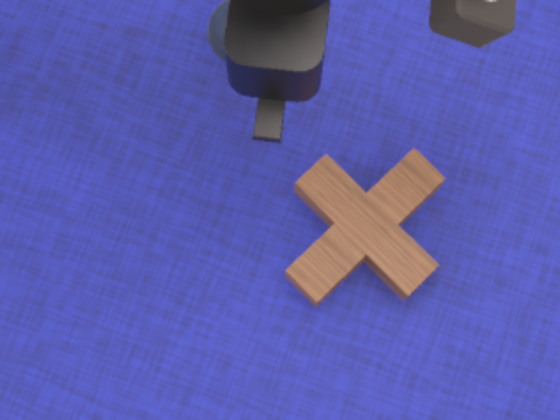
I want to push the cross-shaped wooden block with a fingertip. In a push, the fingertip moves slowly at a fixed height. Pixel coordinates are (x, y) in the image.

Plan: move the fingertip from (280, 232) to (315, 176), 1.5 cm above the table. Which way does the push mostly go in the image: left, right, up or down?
up

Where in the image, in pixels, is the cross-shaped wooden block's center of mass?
(365, 227)

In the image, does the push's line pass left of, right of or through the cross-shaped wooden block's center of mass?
Left of it

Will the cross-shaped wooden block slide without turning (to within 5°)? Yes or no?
No
